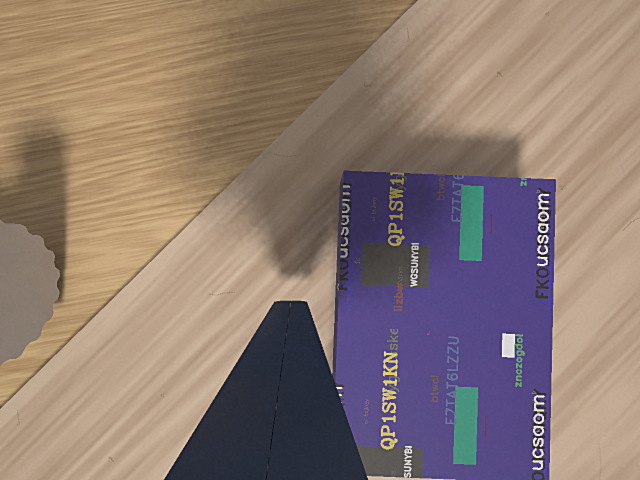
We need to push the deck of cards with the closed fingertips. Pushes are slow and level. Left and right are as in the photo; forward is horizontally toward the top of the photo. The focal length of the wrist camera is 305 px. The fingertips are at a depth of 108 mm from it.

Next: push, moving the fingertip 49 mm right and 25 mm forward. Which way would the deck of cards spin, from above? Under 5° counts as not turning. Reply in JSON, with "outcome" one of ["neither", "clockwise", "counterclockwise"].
{"outcome": "clockwise"}
